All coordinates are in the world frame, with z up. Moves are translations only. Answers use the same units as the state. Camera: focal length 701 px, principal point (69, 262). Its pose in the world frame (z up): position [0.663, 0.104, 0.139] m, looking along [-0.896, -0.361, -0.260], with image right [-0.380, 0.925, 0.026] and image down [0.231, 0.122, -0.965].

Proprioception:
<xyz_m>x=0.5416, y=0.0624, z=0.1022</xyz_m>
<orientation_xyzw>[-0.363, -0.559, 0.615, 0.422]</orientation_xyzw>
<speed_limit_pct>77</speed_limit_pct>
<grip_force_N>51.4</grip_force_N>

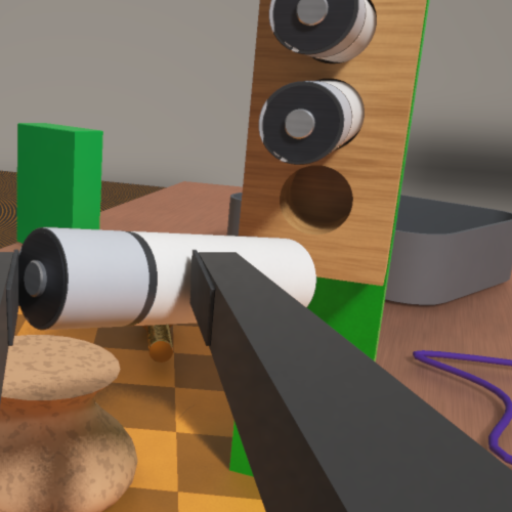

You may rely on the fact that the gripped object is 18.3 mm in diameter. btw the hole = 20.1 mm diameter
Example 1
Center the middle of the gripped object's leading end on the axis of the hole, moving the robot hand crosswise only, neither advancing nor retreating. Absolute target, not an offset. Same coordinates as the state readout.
x=0.5416, y=0.0617, z=0.1130

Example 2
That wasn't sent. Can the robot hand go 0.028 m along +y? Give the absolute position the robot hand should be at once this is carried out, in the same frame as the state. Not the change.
x=0.5416, y=0.0904, z=0.1022
